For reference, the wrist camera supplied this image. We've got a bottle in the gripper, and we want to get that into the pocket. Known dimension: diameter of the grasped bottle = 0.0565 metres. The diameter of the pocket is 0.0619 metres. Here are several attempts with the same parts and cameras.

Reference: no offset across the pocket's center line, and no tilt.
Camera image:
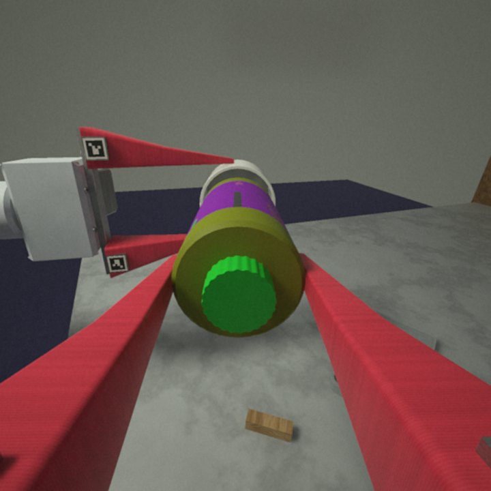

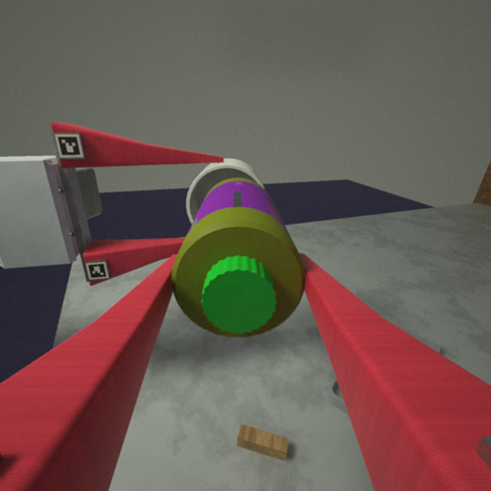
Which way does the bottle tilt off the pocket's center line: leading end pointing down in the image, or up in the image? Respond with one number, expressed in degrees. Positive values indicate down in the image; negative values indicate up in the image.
0
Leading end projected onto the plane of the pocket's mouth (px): (237, 210)
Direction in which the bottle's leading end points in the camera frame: [-0.01, -0.38, 0.93]

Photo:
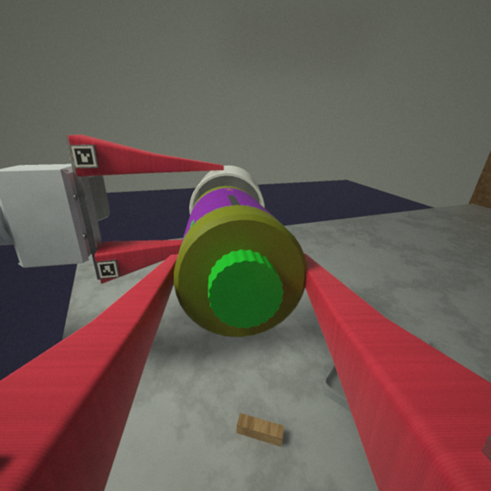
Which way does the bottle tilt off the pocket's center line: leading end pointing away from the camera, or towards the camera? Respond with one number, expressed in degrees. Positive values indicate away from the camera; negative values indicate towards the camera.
5
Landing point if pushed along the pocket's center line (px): (227, 211)
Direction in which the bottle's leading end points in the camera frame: [-0.11, -0.30, 0.95]

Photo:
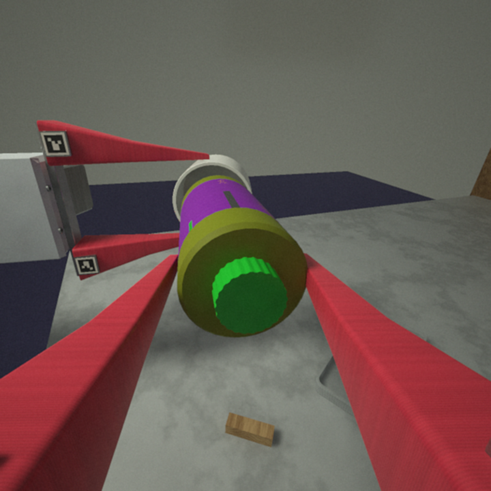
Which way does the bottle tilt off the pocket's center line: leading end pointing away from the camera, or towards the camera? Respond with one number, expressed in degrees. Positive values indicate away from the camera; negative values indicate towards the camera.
3
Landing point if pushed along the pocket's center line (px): (219, 205)
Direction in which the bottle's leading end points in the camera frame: [-0.18, -0.39, 0.90]

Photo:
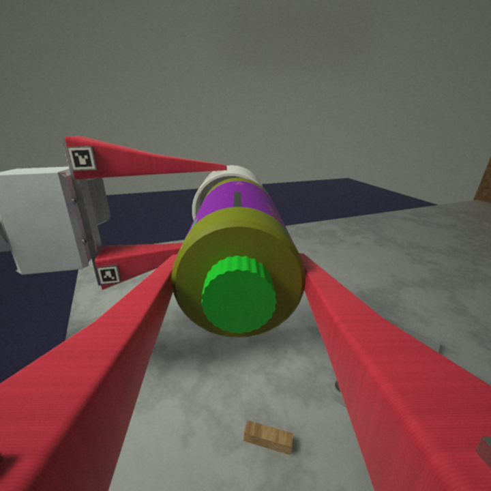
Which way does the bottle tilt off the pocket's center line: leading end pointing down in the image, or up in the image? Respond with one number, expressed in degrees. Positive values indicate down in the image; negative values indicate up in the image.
0
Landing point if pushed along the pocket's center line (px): (237, 207)
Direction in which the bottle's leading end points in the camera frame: [-0.01, -0.38, 0.93]

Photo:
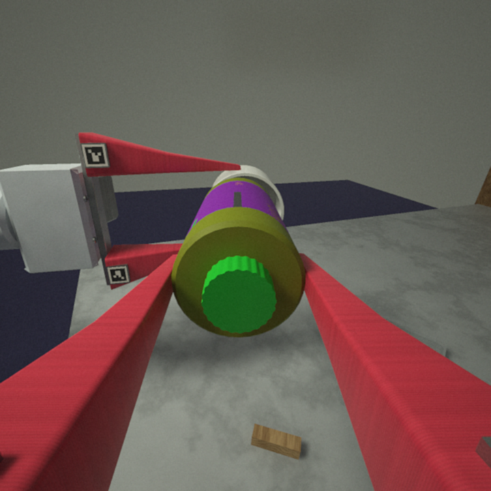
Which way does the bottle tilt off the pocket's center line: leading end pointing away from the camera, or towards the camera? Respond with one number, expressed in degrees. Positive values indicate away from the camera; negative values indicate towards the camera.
0
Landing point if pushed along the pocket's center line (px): (237, 208)
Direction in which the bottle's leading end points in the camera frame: [-0.01, -0.38, 0.93]

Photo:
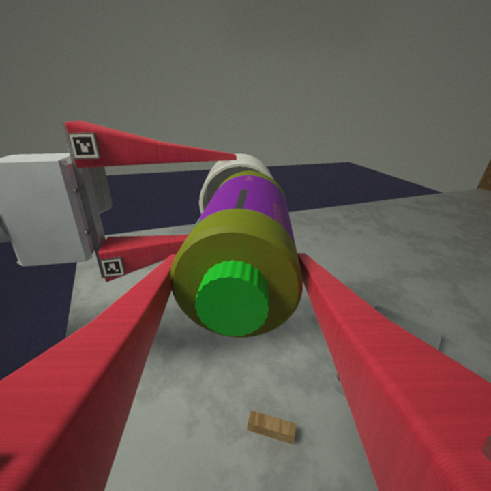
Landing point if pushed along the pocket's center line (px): (249, 202)
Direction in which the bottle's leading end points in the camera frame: [0.09, -0.43, 0.90]

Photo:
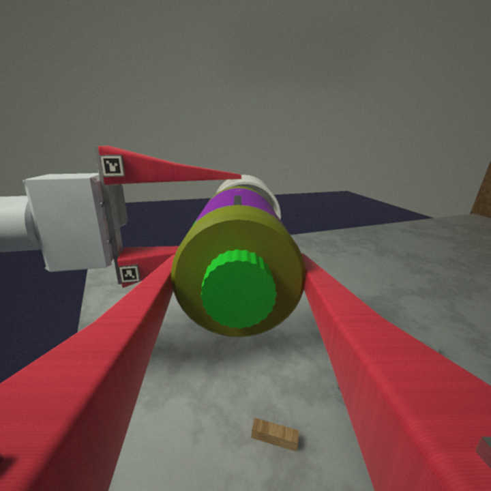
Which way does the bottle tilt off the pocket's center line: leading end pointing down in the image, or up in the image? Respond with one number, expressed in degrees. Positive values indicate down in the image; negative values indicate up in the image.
2
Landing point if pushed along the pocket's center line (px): (238, 211)
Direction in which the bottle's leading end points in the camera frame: [-0.01, -0.30, 0.95]
